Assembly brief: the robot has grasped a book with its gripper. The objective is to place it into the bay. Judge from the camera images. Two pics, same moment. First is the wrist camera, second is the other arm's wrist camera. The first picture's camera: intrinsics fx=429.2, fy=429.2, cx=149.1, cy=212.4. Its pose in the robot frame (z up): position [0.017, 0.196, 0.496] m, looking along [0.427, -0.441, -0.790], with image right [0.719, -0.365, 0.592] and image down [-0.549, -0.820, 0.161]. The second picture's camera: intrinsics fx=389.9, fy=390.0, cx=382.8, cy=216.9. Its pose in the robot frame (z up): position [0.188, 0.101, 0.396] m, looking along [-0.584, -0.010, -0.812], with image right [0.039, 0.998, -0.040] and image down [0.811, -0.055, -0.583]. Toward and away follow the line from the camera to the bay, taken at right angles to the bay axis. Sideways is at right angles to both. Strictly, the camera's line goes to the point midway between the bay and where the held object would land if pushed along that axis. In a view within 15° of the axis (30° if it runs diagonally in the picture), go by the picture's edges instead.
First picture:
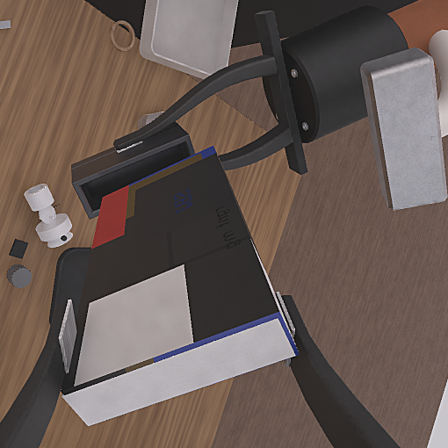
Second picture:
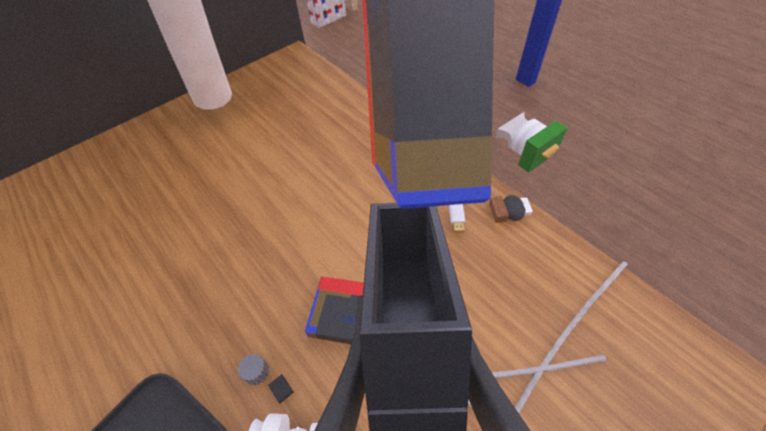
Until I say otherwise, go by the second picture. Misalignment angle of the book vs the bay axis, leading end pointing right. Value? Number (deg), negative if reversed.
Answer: 1
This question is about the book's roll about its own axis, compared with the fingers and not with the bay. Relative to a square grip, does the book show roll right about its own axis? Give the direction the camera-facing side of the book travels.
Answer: Yes
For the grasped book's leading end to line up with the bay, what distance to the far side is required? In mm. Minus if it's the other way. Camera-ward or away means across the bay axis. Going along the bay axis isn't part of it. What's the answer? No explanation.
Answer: 10.3
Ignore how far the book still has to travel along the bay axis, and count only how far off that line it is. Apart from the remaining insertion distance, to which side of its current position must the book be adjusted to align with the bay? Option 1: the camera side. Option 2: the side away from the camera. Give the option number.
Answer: 2
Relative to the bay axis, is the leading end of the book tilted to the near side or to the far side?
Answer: Near side
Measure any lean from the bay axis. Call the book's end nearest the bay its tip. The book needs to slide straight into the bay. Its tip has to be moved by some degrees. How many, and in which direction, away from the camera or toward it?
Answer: 10 degrees, away from the camera.
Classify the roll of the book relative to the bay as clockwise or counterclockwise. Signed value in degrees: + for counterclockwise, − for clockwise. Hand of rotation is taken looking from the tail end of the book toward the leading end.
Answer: 7
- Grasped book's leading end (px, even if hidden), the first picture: [163, 184]
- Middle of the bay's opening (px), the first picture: [138, 178]
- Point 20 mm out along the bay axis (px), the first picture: [143, 190]
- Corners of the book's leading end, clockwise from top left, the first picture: [104, 197], [213, 146], [223, 170], [117, 218]
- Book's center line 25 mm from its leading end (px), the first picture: [164, 206]
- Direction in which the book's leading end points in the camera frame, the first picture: [0.00, -0.47, 0.88]
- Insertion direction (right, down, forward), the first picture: [-0.17, -0.41, 0.90]
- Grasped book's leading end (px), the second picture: [413, 178]
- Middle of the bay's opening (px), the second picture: [407, 248]
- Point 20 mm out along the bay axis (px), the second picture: [405, 186]
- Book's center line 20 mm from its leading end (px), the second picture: [410, 93]
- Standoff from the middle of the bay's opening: 26.0 mm
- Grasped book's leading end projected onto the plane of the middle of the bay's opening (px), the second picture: [415, 267]
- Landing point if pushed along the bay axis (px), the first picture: [154, 168]
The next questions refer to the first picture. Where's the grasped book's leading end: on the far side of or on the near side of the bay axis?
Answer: Near side
